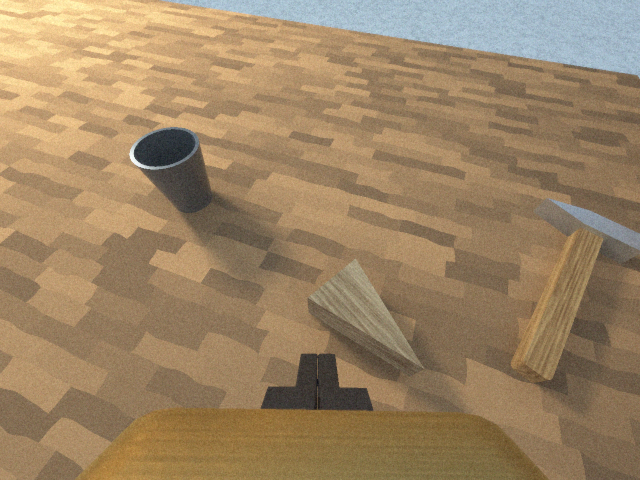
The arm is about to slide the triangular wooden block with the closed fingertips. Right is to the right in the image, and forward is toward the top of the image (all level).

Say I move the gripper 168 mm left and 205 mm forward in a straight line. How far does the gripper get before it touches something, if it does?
About 202 mm
